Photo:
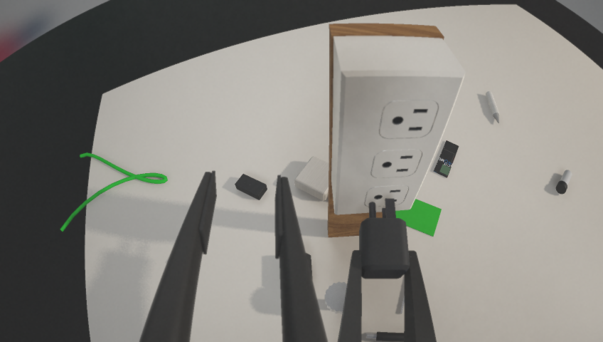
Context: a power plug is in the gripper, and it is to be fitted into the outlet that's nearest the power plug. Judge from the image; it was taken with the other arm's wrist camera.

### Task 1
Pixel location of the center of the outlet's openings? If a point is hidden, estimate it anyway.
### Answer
(386, 196)
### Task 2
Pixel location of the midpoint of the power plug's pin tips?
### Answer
(380, 203)
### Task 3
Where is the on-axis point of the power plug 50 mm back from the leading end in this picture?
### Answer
(383, 274)
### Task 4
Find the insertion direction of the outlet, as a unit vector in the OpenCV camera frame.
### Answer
[-0.02, -0.80, 0.60]
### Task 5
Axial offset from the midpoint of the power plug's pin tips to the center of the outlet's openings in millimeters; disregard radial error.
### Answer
5 mm
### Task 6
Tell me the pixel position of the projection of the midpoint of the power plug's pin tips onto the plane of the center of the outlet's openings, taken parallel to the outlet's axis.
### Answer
(379, 196)
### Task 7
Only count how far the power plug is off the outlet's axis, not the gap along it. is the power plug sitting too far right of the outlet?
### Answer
no
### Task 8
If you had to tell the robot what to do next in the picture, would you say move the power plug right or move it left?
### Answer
I'd say move it right.
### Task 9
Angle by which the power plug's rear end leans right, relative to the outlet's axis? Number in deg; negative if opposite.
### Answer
-6
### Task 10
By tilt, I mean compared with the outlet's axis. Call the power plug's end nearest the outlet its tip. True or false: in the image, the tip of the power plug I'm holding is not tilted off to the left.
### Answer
True
